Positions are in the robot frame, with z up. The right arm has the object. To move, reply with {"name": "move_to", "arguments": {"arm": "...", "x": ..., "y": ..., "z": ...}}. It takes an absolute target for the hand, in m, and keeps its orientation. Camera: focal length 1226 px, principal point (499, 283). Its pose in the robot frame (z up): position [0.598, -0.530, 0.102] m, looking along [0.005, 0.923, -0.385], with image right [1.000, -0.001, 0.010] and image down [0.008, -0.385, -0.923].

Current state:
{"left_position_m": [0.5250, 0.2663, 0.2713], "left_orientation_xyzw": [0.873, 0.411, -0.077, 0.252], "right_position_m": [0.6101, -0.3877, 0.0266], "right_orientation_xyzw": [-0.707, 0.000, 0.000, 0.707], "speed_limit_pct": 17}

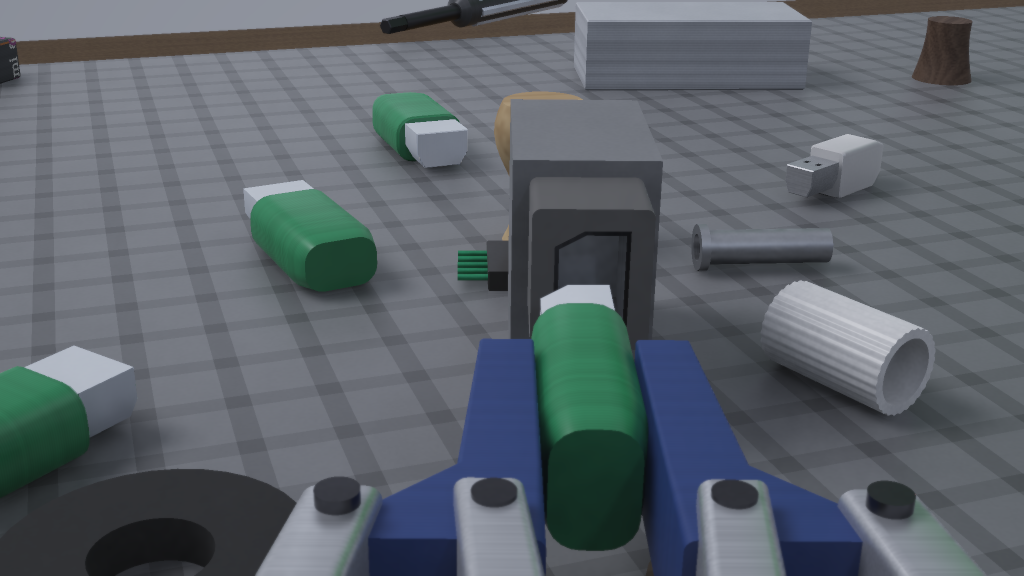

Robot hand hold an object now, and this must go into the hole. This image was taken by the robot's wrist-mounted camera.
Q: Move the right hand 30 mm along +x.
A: {"name": "move_to", "arguments": {"arm": "right", "x": 0.6401, "y": -0.3877, "z": 0.0266}}
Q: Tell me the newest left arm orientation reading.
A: [0.873, 0.411, -0.077, 0.252]
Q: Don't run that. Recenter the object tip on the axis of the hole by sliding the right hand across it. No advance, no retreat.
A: {"name": "move_to", "arguments": {"arm": "right", "x": 0.6137, "y": -0.3877, "z": 0.0284}}
